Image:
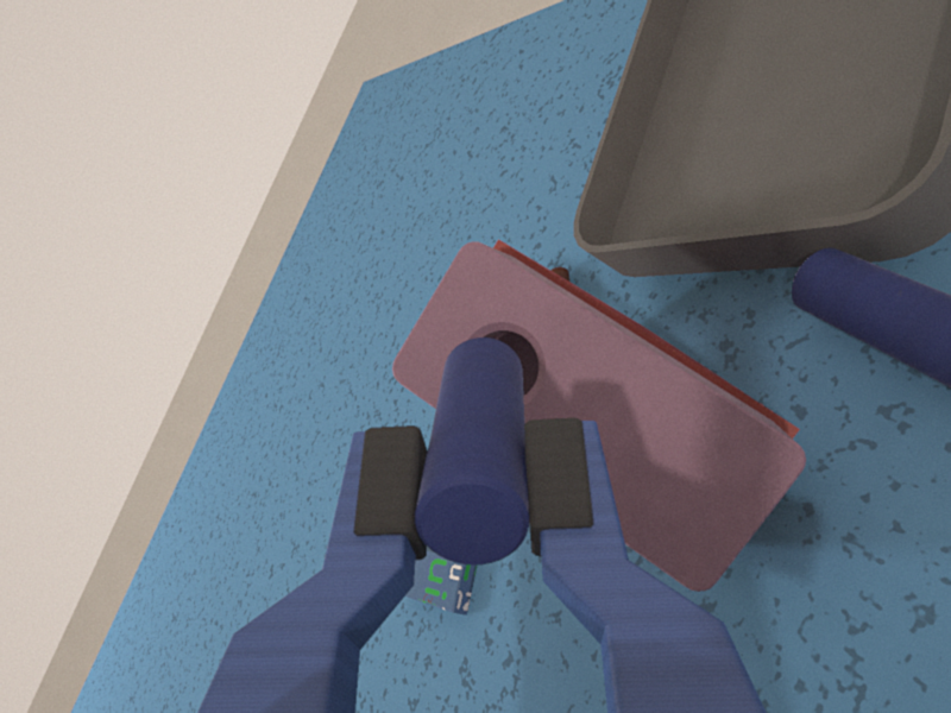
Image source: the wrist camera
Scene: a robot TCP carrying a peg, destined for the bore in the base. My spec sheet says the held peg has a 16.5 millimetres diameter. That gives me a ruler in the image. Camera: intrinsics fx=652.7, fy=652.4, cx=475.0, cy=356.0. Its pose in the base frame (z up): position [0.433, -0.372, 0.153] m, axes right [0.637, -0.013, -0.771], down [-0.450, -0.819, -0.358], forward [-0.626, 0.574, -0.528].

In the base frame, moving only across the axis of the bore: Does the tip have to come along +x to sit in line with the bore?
yes
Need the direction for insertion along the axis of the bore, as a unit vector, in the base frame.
[-0.40, 0.59, -0.70]
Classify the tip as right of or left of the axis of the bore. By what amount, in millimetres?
left, 0.8 mm
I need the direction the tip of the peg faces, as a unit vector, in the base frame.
[-0.34, 0.87, -0.36]
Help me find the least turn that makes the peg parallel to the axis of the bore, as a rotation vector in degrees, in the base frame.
[-24, -6, 9]
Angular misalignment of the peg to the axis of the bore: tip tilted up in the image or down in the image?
up
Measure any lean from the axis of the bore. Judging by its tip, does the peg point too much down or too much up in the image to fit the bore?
up
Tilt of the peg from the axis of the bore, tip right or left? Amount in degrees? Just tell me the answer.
left, 12 deg
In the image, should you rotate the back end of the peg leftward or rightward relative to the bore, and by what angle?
Leftward, 12°
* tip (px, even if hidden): (483, 371)
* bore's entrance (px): (501, 366)
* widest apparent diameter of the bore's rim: 73 px
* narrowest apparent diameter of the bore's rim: 70 px
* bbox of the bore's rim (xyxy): [466, 330, 537, 403]
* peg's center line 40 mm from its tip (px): (474, 487)
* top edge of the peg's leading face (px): (482, 339)
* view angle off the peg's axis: 27 deg
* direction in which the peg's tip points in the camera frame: [0.04, -0.43, 0.90]
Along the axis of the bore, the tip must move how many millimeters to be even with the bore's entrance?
Hard to tell from nearly end-on: about 4 to 20 mm. A look from the side would settle it.
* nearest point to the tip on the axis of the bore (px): (487, 370)
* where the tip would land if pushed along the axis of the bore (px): (498, 367)
